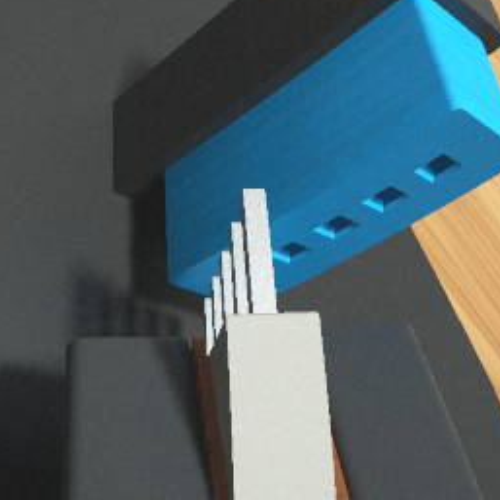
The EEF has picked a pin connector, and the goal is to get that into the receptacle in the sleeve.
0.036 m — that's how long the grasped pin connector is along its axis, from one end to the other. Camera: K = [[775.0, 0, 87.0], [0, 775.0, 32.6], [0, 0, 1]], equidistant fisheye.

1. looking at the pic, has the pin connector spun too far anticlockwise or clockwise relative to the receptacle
anticlockwise
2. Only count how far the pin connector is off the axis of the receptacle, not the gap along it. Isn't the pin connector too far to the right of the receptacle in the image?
No
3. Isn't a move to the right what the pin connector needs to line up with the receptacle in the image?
Yes
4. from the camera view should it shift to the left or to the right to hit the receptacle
to the right
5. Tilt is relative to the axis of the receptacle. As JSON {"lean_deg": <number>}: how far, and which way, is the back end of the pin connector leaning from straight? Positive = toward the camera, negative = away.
{"lean_deg": -3}
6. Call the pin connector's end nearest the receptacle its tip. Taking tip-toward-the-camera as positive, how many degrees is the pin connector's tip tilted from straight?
3 degrees
